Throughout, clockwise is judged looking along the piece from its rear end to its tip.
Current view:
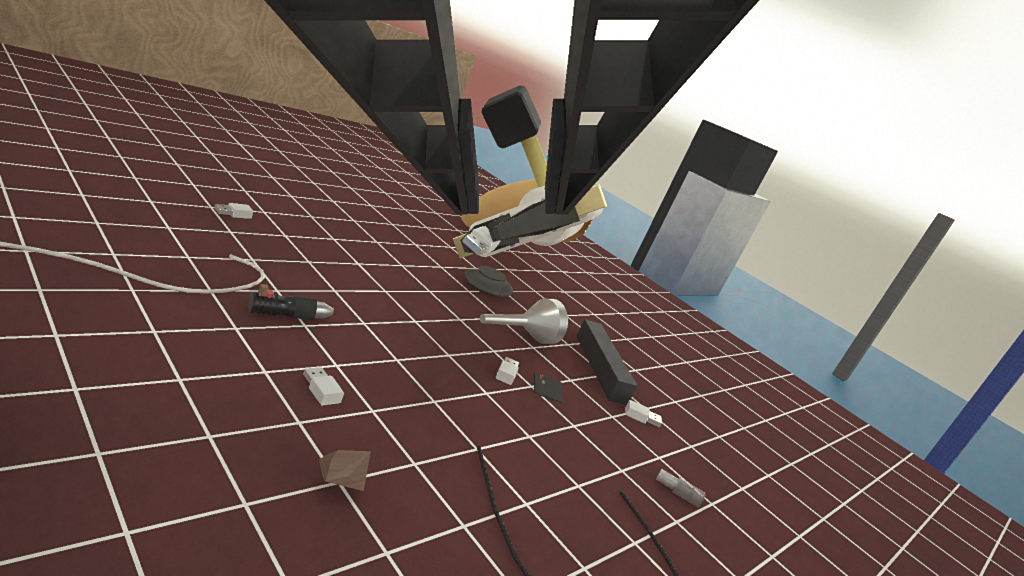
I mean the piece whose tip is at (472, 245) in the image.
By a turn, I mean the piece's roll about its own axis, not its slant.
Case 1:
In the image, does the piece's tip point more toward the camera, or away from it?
Toward
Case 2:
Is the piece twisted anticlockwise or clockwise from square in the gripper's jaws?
Clockwise
